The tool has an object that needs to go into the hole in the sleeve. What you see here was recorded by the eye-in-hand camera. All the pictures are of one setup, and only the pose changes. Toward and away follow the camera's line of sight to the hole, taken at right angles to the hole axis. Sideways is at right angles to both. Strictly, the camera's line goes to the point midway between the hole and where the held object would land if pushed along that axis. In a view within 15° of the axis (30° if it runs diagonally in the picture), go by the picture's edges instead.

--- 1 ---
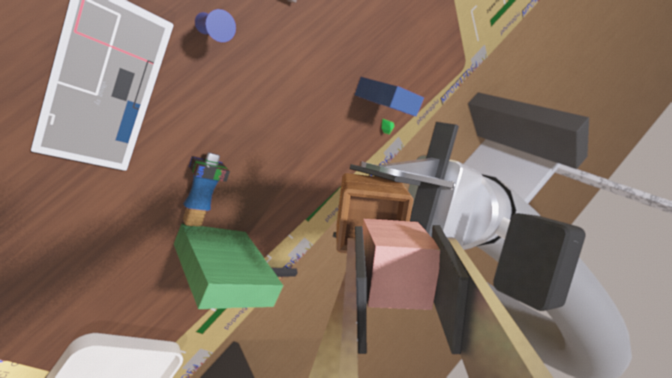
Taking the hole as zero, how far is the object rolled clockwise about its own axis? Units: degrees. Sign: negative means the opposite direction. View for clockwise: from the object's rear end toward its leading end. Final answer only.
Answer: -1.0

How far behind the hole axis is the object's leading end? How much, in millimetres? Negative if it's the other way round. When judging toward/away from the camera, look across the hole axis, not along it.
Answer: 4

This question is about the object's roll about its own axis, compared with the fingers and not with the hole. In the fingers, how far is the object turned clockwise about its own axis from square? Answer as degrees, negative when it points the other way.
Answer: 7.2

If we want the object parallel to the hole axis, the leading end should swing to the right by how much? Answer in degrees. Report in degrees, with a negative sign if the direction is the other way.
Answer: 4.6

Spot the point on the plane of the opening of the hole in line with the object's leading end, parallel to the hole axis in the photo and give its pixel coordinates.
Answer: (383, 234)

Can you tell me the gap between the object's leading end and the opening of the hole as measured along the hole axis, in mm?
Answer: 10 mm

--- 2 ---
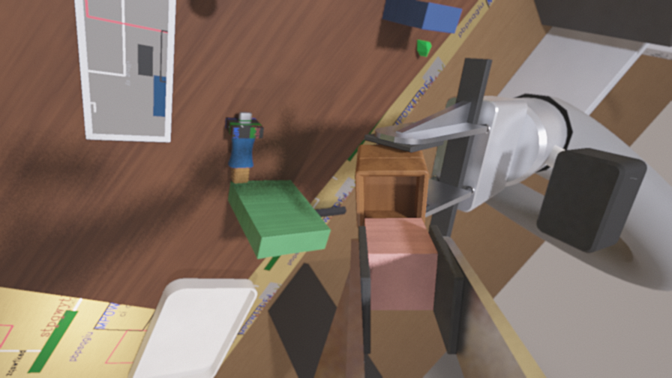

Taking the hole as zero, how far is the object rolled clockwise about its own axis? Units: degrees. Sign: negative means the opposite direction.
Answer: 0.9

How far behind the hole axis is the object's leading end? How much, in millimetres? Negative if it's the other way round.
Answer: 8

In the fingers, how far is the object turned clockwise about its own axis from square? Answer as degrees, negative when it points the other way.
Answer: 0.4

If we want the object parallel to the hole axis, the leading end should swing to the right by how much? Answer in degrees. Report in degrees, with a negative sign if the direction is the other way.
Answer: 4.7

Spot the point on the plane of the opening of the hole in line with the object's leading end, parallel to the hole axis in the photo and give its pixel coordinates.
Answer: (390, 220)

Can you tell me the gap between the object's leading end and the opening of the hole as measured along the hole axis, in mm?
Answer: 13 mm

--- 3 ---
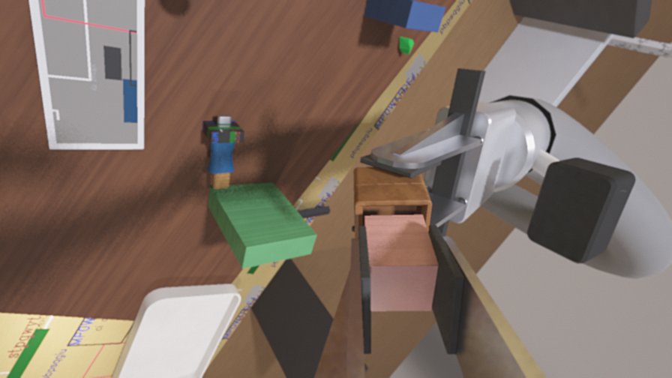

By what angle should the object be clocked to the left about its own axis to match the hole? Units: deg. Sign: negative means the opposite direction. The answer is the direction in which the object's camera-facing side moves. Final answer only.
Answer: 0.0

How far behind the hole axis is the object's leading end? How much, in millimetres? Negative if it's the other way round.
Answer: 0

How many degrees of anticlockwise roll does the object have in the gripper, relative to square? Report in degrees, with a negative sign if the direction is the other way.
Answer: 0.0

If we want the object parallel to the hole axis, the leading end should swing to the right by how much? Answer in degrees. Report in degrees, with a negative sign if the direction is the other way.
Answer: 0.0

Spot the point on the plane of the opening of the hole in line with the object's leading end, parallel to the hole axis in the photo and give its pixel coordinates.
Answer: (391, 231)

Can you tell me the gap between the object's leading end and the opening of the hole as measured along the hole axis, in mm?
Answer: 3 mm

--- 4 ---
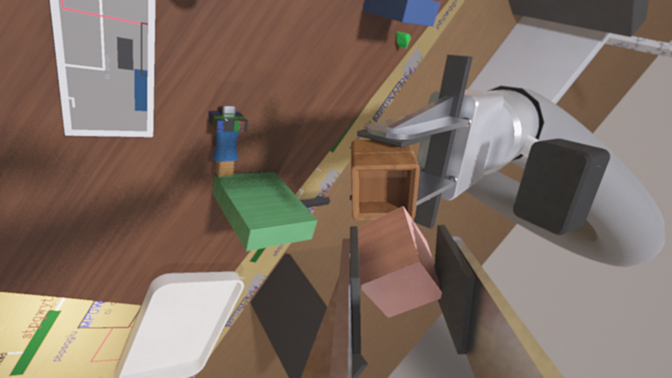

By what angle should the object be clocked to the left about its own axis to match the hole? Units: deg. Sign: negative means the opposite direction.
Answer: -29.5

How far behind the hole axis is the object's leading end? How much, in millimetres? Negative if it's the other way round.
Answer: 2

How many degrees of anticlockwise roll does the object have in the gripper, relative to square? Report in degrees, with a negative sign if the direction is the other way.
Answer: 29.4

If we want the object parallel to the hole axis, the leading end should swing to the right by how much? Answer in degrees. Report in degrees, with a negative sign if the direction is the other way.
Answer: 2.6

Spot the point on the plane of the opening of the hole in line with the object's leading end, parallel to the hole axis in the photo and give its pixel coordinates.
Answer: (384, 199)

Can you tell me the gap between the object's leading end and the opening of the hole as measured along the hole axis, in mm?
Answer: 21 mm

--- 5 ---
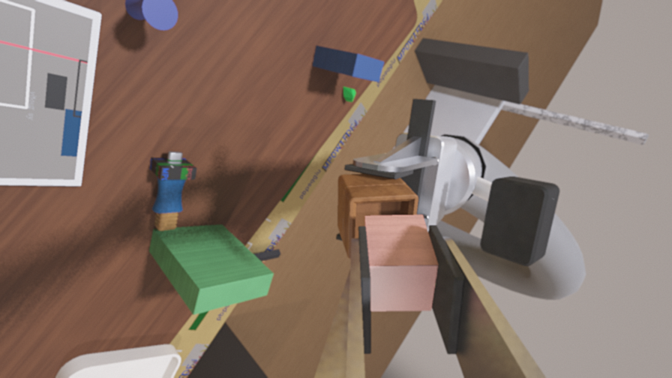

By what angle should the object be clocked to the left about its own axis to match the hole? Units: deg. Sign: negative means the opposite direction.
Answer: -3.9

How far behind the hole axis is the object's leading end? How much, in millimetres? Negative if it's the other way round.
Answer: -1

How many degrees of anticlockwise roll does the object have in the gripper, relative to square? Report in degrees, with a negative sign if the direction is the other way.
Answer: 0.0

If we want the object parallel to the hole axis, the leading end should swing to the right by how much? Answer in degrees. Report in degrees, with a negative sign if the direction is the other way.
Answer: -14.0

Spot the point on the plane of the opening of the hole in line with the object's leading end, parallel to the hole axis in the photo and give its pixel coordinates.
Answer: (384, 223)

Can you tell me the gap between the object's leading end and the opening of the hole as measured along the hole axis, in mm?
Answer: 9 mm

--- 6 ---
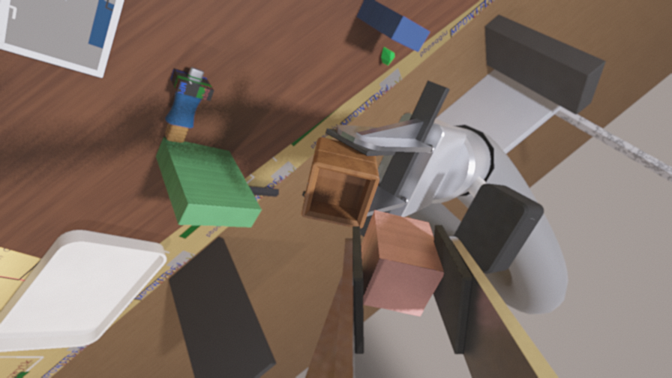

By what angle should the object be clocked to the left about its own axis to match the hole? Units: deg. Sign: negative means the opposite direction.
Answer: 0.6

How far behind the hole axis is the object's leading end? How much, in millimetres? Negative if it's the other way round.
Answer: 5

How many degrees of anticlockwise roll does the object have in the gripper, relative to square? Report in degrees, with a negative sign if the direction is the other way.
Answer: -16.7

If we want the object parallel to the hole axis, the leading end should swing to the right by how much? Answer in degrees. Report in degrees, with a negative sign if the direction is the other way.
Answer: -0.2

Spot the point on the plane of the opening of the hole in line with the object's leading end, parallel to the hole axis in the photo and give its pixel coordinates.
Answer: (386, 206)

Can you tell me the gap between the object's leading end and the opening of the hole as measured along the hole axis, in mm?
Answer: 18 mm

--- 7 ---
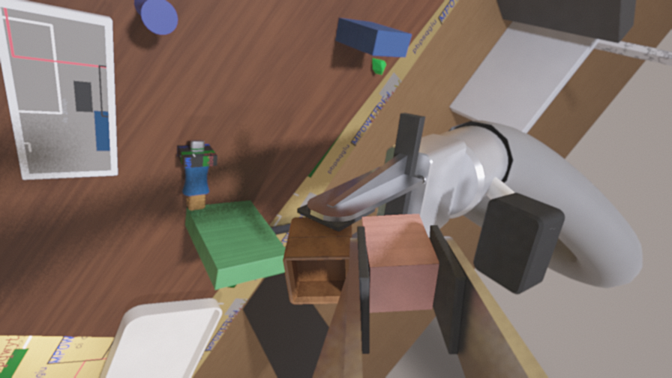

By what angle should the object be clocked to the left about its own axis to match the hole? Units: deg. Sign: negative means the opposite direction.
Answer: 0.0

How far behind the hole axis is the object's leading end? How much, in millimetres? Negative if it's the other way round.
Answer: -21

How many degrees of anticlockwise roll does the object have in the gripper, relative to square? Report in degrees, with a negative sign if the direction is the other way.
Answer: 0.0

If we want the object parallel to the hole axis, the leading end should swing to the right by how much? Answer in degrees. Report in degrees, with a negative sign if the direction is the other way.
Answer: 2.8

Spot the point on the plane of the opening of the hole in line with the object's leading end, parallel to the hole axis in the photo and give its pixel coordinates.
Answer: (389, 236)

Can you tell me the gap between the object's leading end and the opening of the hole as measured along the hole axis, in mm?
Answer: 1 mm
